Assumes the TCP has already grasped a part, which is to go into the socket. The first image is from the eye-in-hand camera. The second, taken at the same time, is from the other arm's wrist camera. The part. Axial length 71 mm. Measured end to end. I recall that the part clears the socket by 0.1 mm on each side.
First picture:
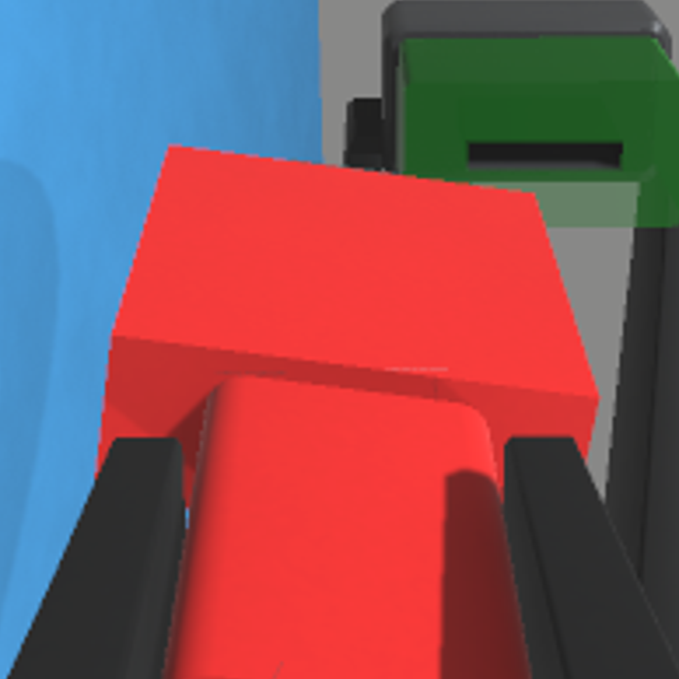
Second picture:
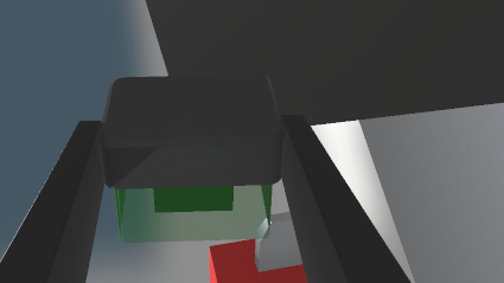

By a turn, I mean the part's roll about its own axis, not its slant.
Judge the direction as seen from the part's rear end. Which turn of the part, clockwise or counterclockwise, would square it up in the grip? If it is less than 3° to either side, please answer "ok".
Counterclockwise
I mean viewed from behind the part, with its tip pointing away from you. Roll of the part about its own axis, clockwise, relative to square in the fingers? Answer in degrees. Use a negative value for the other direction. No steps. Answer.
9
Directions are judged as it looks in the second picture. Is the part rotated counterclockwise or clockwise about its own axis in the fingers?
Counterclockwise
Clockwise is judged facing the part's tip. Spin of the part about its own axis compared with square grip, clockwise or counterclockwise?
Counterclockwise
